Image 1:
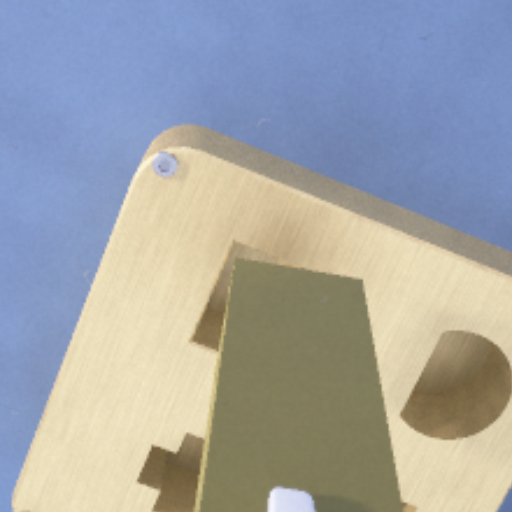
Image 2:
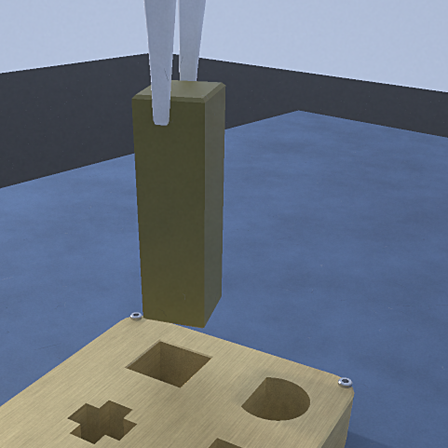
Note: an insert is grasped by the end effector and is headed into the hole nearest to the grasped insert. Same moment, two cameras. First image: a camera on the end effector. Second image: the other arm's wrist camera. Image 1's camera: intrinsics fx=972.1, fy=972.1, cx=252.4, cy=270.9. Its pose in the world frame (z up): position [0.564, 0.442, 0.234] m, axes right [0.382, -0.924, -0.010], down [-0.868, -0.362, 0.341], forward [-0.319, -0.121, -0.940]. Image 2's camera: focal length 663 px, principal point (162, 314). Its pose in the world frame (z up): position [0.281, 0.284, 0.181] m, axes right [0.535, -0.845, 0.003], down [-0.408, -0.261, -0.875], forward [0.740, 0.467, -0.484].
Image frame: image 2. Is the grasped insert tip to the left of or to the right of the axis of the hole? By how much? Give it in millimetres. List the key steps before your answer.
Tip at (183, 309), hole at (169, 362)
Gap along the axis ≈ 22.3 mm
Pushed straight in, it lands at (182, 354)
Its miss has a component of 12.6 px to the right
Scale that way ≈ 2.32 px/mm
Offset = 12.6 / 2.32 = 5.4 mm
Answer: 5.4 mm right
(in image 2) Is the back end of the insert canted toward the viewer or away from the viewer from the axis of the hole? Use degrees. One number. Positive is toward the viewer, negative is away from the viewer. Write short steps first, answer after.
If it were straight, the insert would be seen about 62° from end-on
It's seen about 59° from end-on
Its back end leans 62 - 59 = 3° toward the viewer, so its tip points away from the viewer
Answer: 3
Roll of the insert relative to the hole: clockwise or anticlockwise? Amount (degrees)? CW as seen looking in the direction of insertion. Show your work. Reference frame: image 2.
Across its tip, its midline runs from (156, 305) to (210, 313)
Matched to the hole, that would run from (159, 302) to (207, 316)
So it's rolled about 13° anticlockwise
Answer: 13° anticlockwise
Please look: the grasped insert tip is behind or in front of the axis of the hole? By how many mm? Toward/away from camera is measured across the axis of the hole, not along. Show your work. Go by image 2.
Image 2: tip at (183, 309), hole at (169, 362)
Image 1: tip at (287, 323), hole at (265, 314)
Let g be the gap along the axis, d the offset away from image 2's camera, and s the offset to the right in image 2
s ≈ 5.5 mm
In image 2 it looks 22.1 mm out along the axis: 0.84 g + 0.55 d - 0.01 s = 22.1
In image 1 it looks 1.9 mm out along the axis: 0.38 g - 0.92 d - 0.13 s = 1.9
Solving: g = 22.2 mm, d = 6.3 mm
Answer: 6.3 mm behind
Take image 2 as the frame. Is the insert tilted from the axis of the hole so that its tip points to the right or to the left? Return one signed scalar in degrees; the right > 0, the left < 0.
2
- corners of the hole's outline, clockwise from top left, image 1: (233, 242), (341, 285), (295, 381), (191, 342)
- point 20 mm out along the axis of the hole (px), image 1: (265, 350)
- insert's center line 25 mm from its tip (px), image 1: (286, 382)
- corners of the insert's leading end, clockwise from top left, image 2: (166, 292), (218, 299), (202, 328), (146, 319)
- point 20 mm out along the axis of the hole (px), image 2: (169, 321)
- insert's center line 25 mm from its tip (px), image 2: (182, 255)
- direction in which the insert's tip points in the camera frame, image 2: [0.03, 0.85, 0.52]
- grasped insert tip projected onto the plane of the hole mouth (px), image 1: (284, 285)
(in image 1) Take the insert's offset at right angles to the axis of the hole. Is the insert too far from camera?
No
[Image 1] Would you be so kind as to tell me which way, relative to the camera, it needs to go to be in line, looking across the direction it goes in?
Away from the camera
